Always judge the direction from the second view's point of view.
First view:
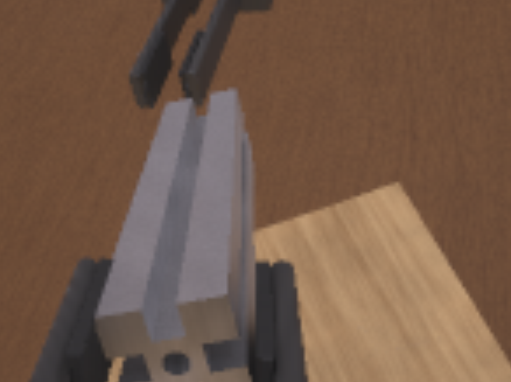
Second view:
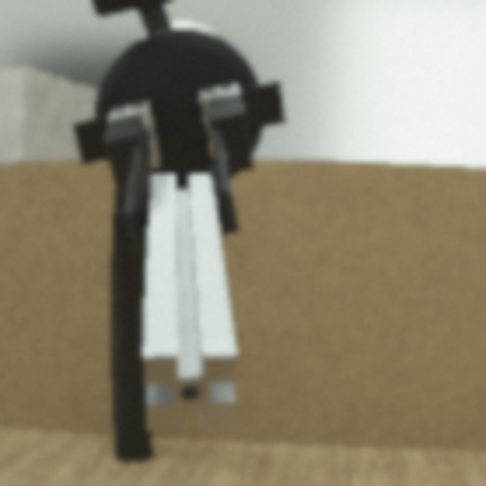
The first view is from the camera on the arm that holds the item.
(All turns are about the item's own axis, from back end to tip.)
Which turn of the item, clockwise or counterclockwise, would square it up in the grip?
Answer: counterclockwise
